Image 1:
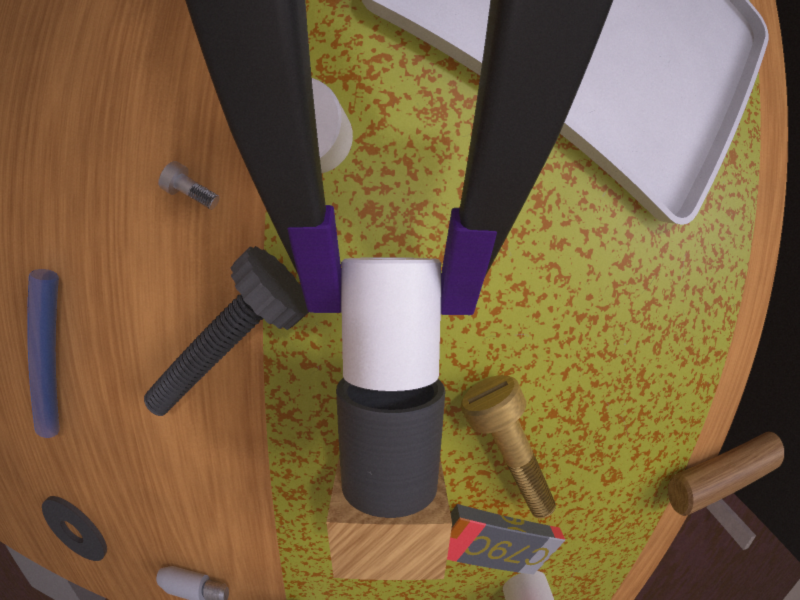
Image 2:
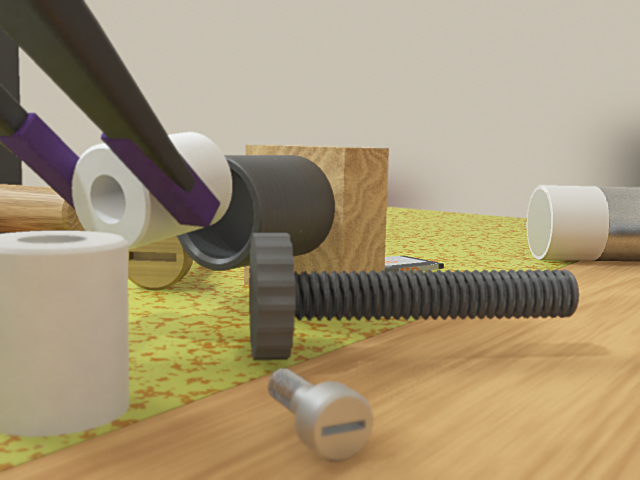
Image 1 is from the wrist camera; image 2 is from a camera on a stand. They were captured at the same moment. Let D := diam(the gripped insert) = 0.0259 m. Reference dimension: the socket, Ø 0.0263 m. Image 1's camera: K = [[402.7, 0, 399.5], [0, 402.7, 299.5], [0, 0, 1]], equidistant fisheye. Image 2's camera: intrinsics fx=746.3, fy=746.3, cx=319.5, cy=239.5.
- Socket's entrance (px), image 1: [390, 386]
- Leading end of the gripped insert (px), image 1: [390, 374]
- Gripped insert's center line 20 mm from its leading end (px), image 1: [391, 301]
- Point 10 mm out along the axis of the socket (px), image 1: [391, 356]
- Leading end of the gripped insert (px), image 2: [194, 180]
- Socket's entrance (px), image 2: [214, 213]
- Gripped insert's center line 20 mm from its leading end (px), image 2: [141, 191]
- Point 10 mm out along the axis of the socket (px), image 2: [190, 216]
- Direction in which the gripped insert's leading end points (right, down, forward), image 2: [0.52, -0.21, 0.83]
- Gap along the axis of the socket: 8.5 mm
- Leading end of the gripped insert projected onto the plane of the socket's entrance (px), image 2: [214, 179]
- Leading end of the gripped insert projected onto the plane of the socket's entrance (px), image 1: [390, 401]
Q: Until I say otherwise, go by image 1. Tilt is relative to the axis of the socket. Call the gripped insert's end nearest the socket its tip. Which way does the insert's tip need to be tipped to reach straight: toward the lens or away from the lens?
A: Away from the lens, by 6°.
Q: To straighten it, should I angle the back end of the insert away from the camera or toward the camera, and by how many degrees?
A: Toward the camera, 6 degrees
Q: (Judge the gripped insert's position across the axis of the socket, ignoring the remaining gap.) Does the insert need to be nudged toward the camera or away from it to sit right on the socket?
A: Away from it
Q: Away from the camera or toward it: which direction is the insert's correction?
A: Away from the camera.
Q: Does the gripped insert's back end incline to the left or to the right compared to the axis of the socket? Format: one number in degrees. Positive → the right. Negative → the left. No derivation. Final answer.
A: -1
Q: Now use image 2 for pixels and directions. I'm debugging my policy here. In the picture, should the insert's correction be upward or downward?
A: Downward
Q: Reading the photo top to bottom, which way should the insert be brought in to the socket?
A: Toward the bottom
